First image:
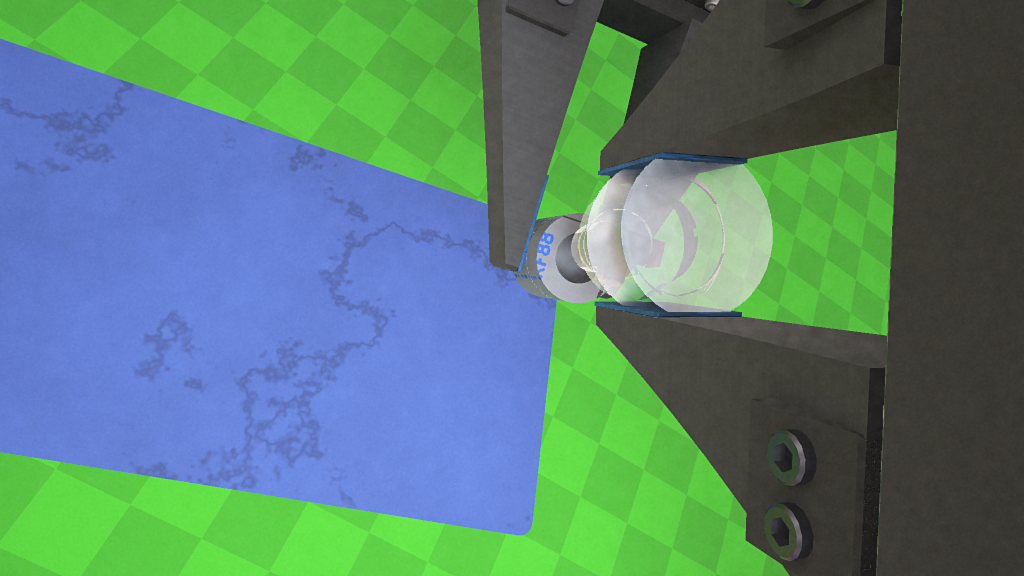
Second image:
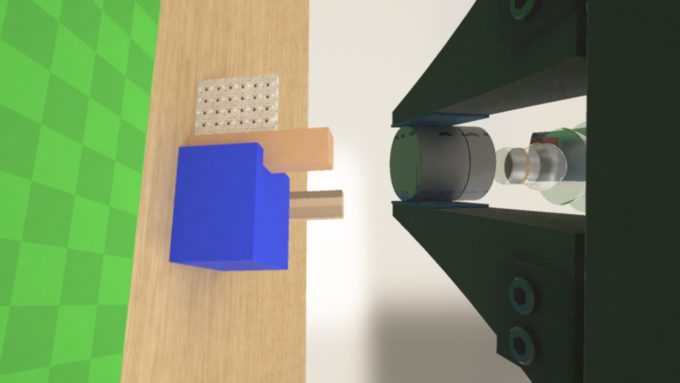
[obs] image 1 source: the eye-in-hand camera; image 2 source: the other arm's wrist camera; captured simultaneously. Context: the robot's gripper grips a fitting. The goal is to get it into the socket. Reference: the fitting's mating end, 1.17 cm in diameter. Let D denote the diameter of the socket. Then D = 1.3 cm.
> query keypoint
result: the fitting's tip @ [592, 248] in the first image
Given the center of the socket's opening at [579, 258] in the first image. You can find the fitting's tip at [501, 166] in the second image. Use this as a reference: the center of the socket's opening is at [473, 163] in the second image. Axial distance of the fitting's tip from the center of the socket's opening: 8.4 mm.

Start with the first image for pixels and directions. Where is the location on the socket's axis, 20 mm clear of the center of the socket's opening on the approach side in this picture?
[613, 258]

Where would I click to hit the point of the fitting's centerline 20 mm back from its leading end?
[630, 242]

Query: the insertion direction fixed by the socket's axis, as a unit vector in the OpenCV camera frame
[-0.29, -0.05, 0.96]

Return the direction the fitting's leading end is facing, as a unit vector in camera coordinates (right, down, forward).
[-0.29, 0.00, 0.96]

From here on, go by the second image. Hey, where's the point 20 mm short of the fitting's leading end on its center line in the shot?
[556, 166]

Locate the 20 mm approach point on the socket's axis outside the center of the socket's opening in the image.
[527, 163]

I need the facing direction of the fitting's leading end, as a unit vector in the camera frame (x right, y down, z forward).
[-0.98, 0.00, -0.22]

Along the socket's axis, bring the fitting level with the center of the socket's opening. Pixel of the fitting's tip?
[478, 166]

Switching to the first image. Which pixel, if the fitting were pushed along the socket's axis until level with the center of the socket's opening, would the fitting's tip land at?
[579, 248]

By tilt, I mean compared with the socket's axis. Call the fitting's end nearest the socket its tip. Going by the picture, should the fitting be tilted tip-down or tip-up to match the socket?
tip-up

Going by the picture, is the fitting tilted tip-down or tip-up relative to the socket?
tip-down

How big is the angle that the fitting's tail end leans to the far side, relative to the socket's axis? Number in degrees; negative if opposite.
0

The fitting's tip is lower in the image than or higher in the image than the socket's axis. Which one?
higher

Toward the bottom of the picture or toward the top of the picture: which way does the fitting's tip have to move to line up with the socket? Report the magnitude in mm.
2.6 mm down
